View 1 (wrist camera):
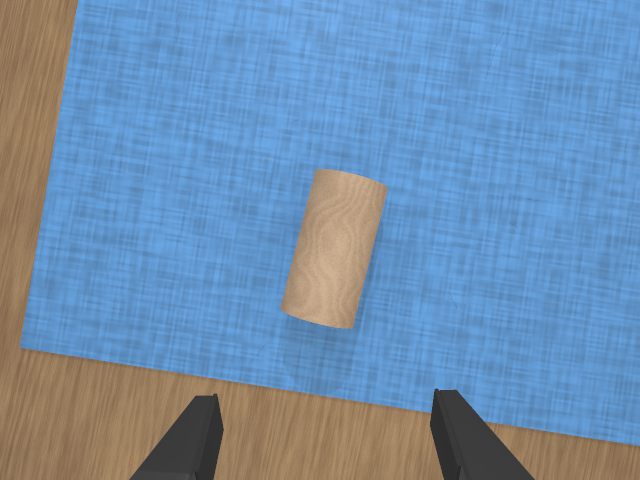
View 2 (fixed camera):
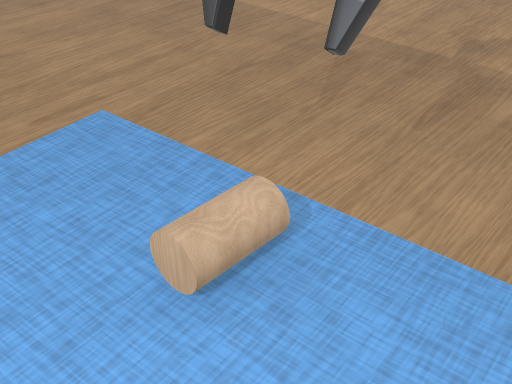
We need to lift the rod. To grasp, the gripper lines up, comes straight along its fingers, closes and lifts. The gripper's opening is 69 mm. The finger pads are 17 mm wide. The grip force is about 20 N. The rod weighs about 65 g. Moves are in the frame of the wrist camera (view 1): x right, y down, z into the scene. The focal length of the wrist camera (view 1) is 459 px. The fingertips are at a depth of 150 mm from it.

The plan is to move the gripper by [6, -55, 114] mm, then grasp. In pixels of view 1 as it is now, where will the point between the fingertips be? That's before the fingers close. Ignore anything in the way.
[334, 240]

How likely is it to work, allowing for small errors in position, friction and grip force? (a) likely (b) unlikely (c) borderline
a

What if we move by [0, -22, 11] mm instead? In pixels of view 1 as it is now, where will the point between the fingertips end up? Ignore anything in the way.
[325, 336]
